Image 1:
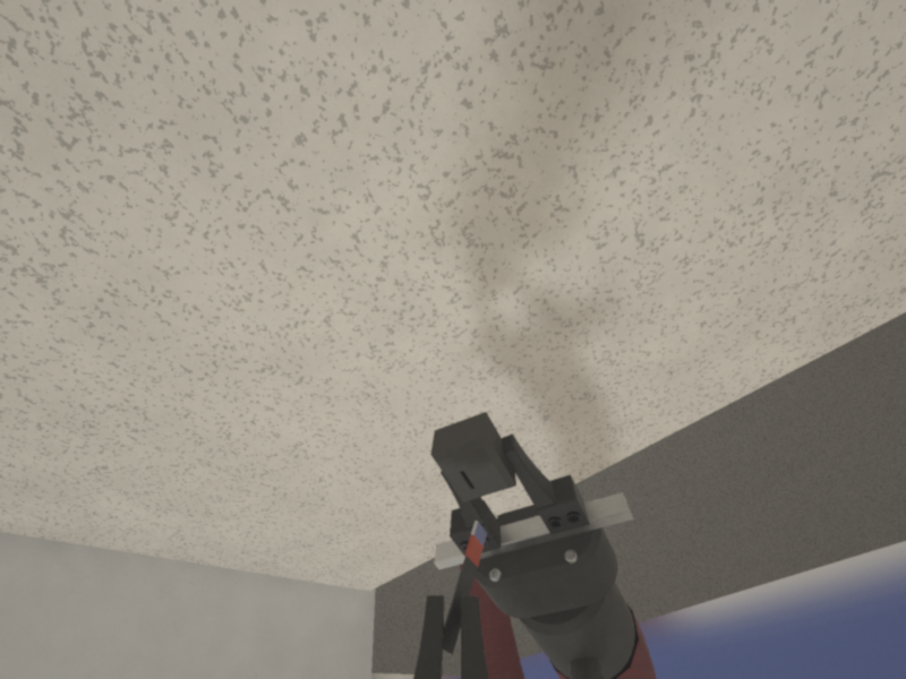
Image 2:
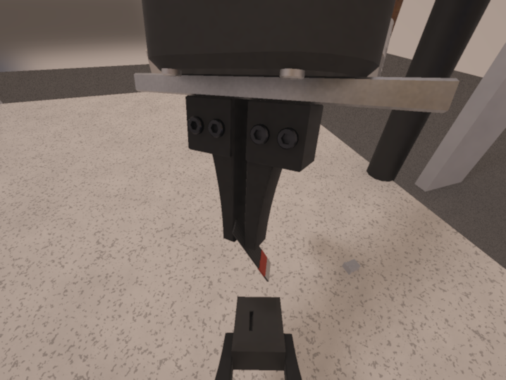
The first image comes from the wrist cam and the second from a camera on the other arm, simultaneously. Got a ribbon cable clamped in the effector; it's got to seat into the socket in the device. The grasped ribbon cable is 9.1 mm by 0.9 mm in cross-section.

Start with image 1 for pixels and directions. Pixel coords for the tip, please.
(481, 527)
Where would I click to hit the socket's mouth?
(467, 480)
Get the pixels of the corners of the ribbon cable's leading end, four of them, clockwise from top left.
(475, 520), (478, 521), (487, 533), (484, 532)
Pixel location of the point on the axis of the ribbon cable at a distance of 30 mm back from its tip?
(447, 643)
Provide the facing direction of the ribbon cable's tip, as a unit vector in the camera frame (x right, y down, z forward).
[0.33, -0.72, 0.61]
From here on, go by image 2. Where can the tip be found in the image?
(268, 271)
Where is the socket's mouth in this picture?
(251, 320)
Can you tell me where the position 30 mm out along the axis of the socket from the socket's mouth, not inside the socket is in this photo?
(250, 270)
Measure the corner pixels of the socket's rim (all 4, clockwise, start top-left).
(250, 310), (252, 310), (252, 330), (249, 330)
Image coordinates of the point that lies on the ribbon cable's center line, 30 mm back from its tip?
(237, 226)
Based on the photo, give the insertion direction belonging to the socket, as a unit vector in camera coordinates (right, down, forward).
[0.01, 0.91, 0.42]
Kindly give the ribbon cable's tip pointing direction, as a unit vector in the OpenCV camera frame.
[0.41, 0.74, 0.54]
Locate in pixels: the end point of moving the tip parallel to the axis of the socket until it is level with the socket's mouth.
(267, 311)
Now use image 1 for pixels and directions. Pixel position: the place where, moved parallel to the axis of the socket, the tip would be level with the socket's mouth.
(481, 466)
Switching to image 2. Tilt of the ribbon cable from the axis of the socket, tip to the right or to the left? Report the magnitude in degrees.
Right, 23.7°
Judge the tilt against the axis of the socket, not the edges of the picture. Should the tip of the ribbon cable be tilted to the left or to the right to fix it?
The tip should be tilted to the left.
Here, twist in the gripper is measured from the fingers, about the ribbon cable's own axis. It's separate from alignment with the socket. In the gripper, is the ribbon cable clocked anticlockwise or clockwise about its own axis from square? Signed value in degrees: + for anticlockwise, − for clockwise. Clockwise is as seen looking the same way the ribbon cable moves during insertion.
22.0
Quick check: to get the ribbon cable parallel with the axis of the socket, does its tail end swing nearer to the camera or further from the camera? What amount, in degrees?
Further, 11.9°
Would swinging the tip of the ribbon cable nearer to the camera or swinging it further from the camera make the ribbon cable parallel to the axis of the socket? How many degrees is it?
Nearer, 11.9°
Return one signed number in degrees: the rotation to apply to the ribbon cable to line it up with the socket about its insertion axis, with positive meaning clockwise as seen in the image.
-9.8
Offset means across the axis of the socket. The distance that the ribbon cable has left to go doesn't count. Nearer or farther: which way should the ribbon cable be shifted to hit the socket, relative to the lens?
Nearer
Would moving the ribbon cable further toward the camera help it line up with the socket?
Yes
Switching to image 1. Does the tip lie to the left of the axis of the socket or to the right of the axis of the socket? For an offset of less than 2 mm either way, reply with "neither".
Right
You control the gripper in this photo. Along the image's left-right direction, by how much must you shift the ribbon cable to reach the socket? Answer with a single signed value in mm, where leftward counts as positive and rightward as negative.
+5.0 mm
